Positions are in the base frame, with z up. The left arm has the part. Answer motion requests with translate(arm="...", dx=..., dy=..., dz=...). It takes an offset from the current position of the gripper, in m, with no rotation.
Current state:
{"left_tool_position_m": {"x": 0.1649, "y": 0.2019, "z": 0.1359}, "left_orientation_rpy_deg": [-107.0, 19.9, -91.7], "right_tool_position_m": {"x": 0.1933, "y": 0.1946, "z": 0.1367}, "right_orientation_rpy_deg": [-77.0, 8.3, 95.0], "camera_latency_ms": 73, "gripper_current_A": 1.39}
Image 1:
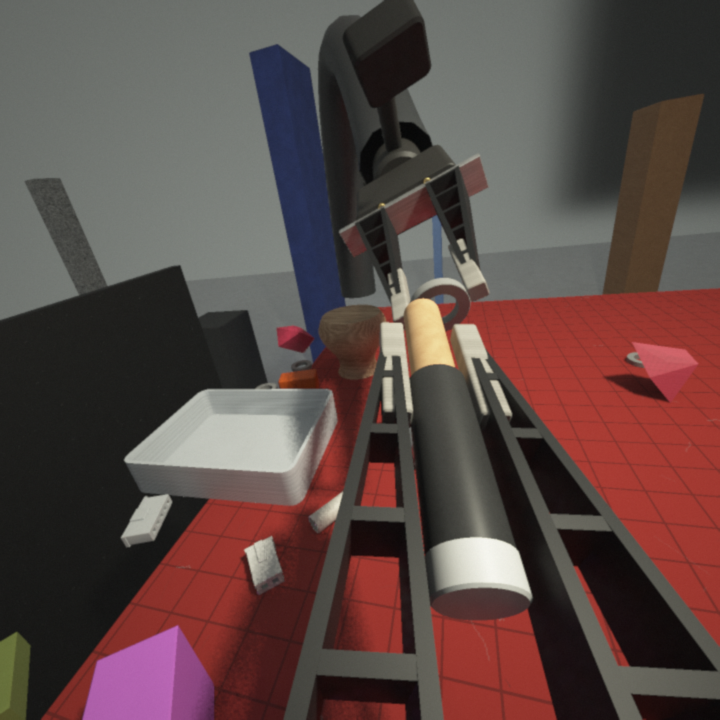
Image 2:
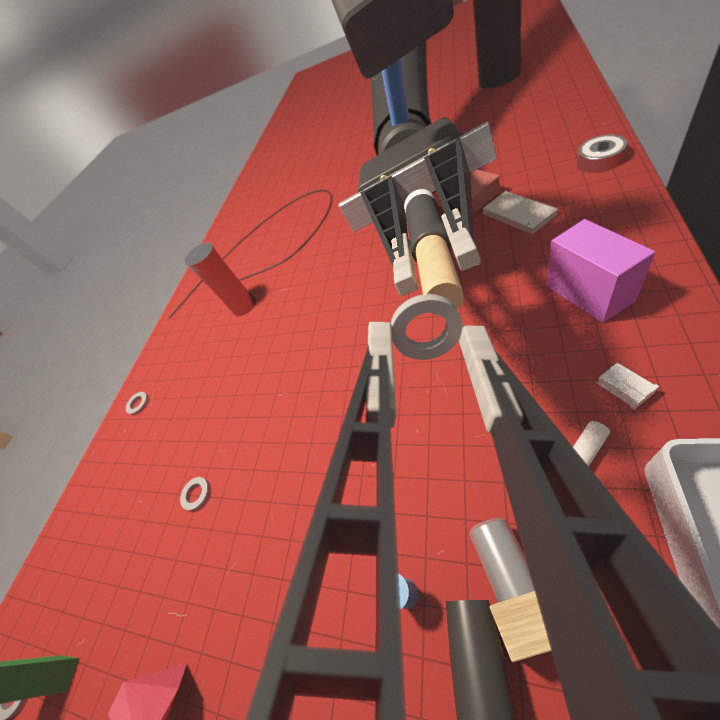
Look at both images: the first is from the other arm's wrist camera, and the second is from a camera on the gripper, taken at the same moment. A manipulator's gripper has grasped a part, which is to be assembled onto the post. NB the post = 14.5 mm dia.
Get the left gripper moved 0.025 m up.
translate(arm="left", dx=0.0000, dy=0.0000, dz=0.0250)
